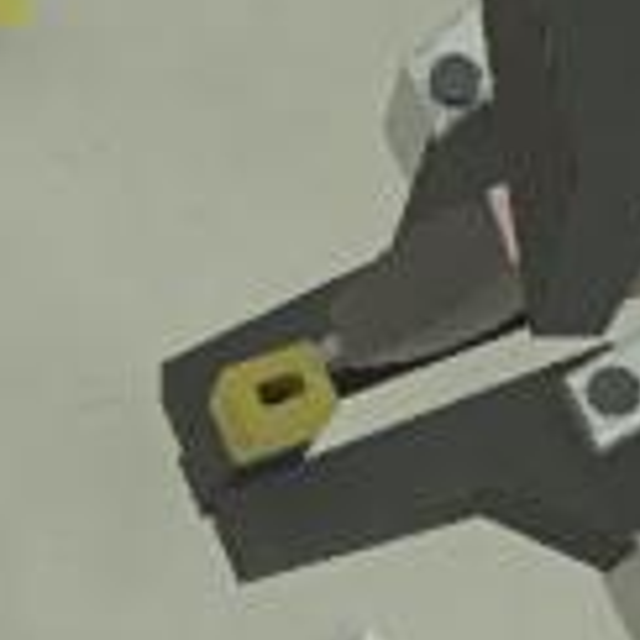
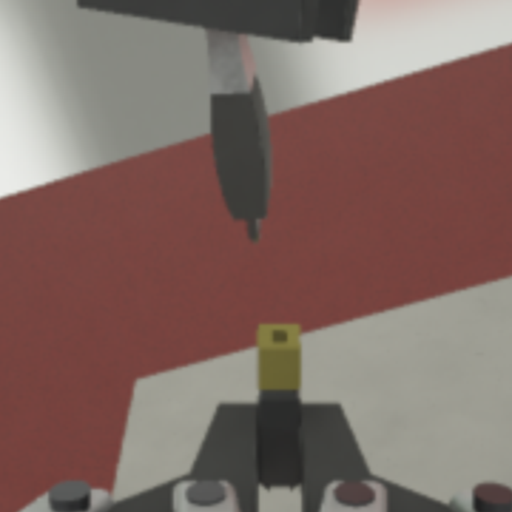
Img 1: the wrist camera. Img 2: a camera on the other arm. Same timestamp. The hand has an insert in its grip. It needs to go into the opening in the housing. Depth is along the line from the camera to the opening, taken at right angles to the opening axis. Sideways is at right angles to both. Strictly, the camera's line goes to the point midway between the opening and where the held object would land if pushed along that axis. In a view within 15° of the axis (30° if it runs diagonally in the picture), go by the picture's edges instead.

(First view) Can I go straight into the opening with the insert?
No. Tilt the insert's tail end 16° left and 13° towards the camera, pivoting on its leading end. Turn it 6° counterclockwise, as seen from its tail end. Shift the insert 1.7 mm left and 2.8 mm away from the camera. Then push it straight in.
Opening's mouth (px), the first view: (281,388)
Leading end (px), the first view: (323,363)
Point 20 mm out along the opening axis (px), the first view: (340,289)
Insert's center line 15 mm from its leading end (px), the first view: (451,280)
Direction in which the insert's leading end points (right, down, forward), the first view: [-0.41, 0.34, 0.85]
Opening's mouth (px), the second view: (279,336)
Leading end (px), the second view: (256,239)
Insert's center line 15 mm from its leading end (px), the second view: (242,145)
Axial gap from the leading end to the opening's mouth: 14.1 mm
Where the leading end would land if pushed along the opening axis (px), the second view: (258,332)
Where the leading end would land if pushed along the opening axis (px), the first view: (283,427)
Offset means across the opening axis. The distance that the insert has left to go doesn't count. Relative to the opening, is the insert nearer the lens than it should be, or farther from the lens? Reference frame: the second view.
Farther
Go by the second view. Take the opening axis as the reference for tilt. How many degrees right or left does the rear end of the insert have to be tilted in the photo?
6° right.
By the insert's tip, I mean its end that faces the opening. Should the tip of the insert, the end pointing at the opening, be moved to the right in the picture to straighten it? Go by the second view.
No
